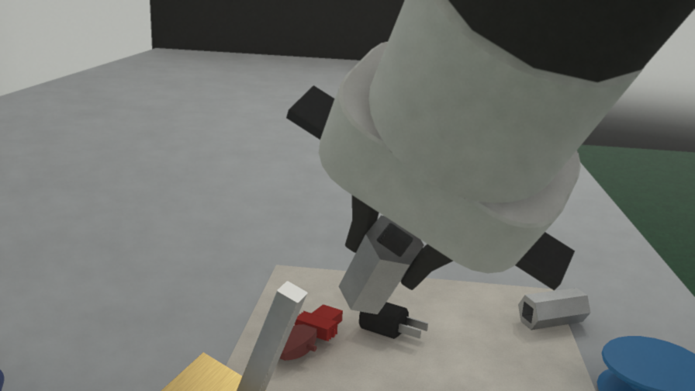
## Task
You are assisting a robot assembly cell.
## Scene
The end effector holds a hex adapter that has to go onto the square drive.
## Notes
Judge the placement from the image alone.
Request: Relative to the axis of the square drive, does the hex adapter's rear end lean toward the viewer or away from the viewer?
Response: Toward
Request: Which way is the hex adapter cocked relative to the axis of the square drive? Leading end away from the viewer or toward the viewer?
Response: Away
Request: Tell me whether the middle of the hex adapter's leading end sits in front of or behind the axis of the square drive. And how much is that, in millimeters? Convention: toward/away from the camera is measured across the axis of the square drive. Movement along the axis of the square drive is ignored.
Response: In front, 2.7 mm
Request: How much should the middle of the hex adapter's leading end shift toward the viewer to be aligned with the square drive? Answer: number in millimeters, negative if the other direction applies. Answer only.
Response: -2.7
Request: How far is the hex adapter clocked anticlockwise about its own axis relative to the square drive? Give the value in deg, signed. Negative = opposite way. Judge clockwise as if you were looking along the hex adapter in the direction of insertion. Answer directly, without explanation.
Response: -2.1
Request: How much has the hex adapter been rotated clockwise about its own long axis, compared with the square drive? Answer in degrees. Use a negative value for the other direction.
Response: +2.1
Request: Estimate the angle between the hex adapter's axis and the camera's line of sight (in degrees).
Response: 32.9 degrees
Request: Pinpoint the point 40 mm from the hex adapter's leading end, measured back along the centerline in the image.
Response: (389, 249)
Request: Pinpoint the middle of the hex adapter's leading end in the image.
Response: (364, 291)
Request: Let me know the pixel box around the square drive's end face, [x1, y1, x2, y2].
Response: [276, 280, 308, 303]
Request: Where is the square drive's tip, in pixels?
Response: (292, 291)
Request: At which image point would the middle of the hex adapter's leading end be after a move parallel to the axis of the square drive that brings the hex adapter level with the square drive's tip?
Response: (350, 321)
